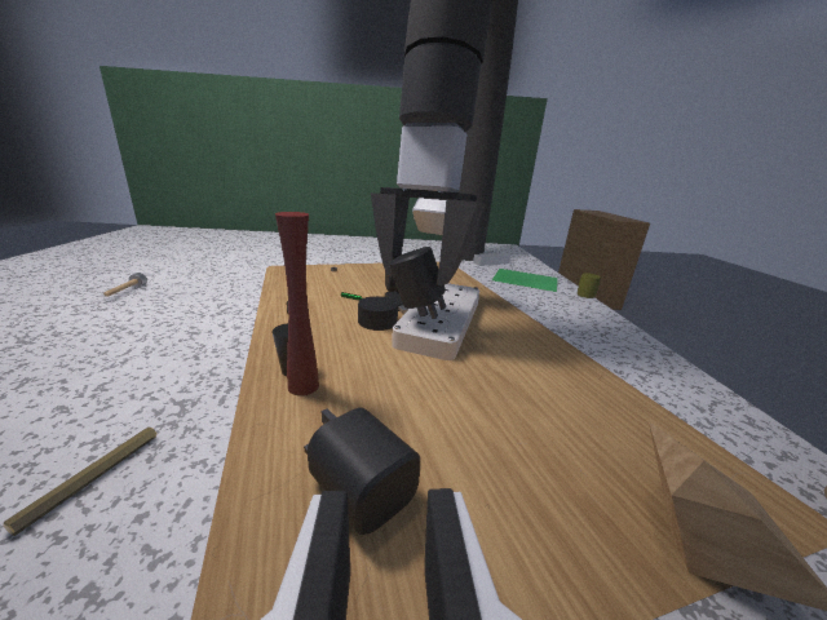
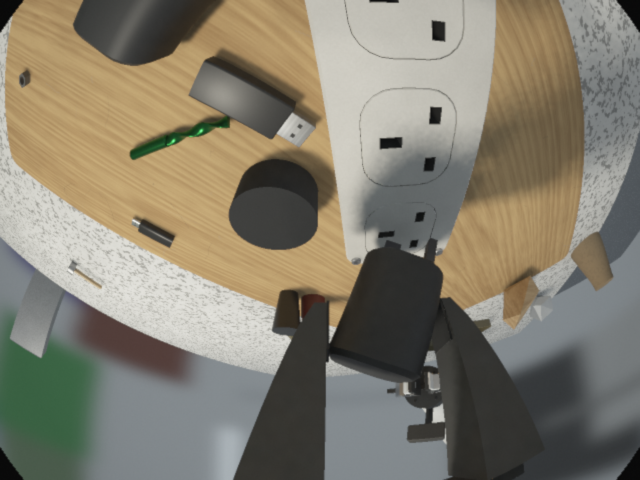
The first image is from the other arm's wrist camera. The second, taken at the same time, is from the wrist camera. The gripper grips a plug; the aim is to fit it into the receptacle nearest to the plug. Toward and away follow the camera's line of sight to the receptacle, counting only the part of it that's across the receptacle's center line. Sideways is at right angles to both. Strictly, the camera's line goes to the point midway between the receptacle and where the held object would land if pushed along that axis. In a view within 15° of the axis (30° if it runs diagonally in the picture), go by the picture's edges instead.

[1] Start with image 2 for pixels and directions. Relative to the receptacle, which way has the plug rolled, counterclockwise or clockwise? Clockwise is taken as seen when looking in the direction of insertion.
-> Clockwise
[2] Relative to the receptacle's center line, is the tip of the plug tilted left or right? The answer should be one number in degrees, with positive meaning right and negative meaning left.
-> 24
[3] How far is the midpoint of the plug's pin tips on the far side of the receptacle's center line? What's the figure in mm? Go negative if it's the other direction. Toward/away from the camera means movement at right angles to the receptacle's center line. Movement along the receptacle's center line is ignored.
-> 0
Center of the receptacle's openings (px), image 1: (428, 324)
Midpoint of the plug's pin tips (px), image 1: (431, 314)
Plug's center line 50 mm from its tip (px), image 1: (413, 266)
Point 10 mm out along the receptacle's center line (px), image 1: (429, 315)
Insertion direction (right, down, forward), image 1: [-0.06, 0.92, 0.39]
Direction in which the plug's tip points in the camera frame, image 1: [0.34, 0.90, 0.26]
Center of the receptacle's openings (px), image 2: (400, 233)
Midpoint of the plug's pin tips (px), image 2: (407, 248)
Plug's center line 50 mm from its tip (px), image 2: (378, 343)
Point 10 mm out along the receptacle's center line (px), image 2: (404, 248)
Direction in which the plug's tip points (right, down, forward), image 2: [0.40, -0.76, 0.51]
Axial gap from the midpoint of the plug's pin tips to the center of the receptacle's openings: 11 mm
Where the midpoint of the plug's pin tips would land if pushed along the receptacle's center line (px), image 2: (402, 232)
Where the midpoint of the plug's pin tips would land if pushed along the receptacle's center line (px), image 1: (430, 324)
